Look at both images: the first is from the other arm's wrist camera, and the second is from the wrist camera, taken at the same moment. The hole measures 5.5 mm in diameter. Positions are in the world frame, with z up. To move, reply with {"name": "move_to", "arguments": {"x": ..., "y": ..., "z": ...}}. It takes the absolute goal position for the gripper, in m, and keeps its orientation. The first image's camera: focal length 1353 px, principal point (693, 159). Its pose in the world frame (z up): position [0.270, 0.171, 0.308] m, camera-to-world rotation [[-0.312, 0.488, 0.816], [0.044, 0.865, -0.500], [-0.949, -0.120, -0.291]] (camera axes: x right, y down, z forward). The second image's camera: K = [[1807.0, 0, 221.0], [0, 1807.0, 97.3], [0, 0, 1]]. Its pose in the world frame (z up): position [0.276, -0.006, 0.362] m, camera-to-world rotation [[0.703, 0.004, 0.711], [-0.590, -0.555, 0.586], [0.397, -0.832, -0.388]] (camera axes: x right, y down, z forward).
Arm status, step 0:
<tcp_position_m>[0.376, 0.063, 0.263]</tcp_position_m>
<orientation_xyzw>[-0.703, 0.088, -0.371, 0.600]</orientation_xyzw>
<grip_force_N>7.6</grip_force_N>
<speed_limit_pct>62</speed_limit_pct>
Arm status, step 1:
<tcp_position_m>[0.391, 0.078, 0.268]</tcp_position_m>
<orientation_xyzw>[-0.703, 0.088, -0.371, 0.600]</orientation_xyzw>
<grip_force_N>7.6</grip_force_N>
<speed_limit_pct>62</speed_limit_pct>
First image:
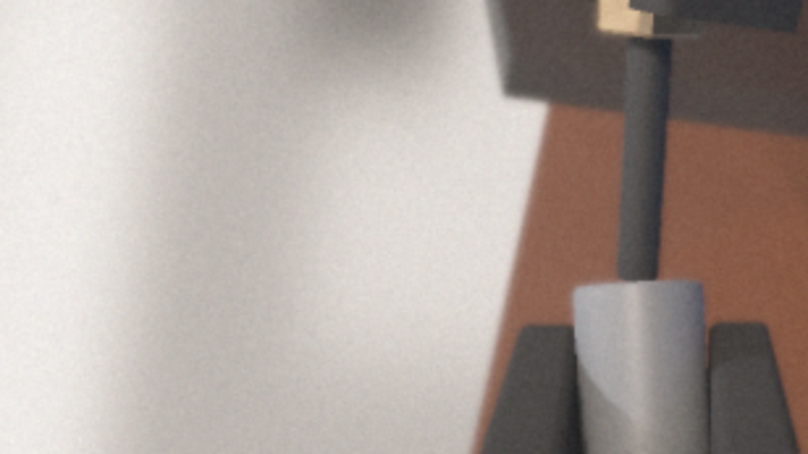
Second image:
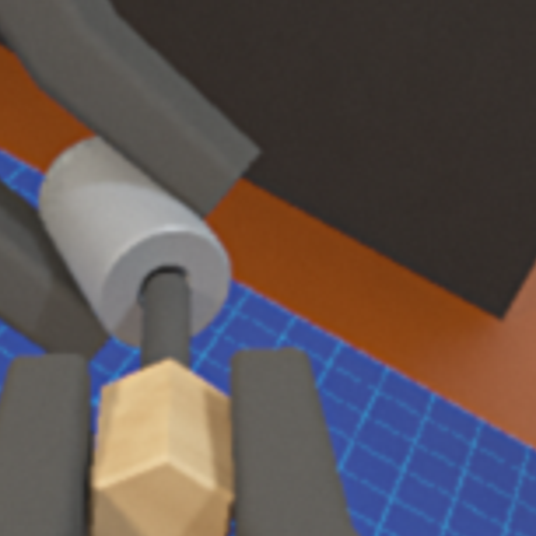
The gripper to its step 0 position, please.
{"name": "move_to", "arguments": {"x": 0.376, "y": 0.063, "z": 0.263}}
